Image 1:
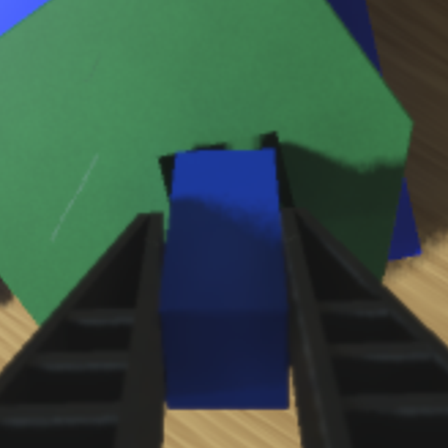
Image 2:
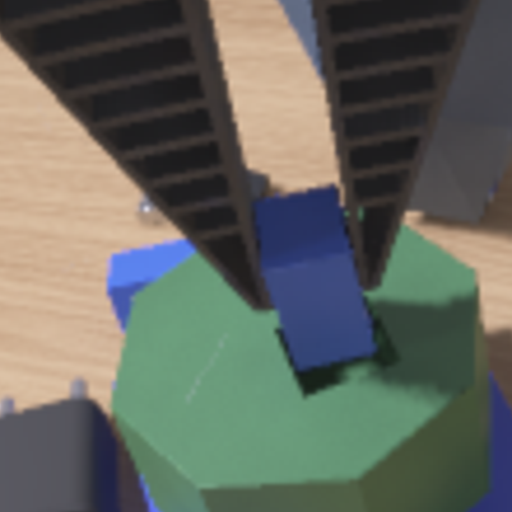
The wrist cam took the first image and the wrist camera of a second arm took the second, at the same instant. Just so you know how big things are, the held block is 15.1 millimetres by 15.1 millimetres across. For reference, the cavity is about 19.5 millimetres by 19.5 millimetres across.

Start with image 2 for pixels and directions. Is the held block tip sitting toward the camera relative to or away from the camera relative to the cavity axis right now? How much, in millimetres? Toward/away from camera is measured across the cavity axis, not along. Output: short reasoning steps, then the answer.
Image 2: leading end at (330, 328), cavity at (336, 344)
Image 1: leading end at (226, 190), cavity at (230, 201)
Let g be the gap along the axis, d the offset away from image 2's camera, and s the offset to the right in image 2
s ≈ -0.4 mm
In image 2 it looks 3.3 mm out along the axis: 0.69 g + 0.72 d = 3.3
In image 1 it looks -1.7 mm out along the axis: 0.38 g - 0.92 d - 0.06 s = -1.7
Solving: g = 2.0 mm, d = 2.7 mm
Answer: Away, 2.7 mm
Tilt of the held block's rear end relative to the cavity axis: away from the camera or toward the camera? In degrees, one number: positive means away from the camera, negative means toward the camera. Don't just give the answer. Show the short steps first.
Leading end at (330, 328)
30 mm back along its center line: (304, 240)
If it were straight, that would be at (302, 210)
The difference has a component of 26.6 px toward the camera
At about 3.84 px/mm, that's 26.6 / 3.84 = 6.9 mm
Its rear end leans asin(6.9 / 30) = 13° that way, so its leading end points away from the camera
Answer: -13
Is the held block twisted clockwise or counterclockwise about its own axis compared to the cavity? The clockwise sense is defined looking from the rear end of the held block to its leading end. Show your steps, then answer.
Across its leading end, its midline runs from (291, 336) to (369, 319)
Matched to the cavity, that would run from (293, 343) to (367, 313)
So it's rolled about 11° clockwise
Answer: Clockwise
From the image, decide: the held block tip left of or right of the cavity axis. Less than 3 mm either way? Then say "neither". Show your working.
Leading end at (330, 328), cavity at (336, 344)
Gap along the axis ≈ 1.9 mm
Pushed straight in, it lands at (332, 335)
Its miss has a component of 2.1 px left
Scale that way ≈ 5.27 px/mm
Offset = 2.1 / 5.27 = 0.4 mm
Answer: neither
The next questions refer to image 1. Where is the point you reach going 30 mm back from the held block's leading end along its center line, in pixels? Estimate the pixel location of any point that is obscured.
(225, 334)
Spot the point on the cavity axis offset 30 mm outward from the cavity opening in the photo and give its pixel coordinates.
(232, 296)
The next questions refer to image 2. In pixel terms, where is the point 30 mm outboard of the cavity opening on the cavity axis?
(308, 227)
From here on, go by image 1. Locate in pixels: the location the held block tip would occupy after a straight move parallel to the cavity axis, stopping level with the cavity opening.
(226, 185)
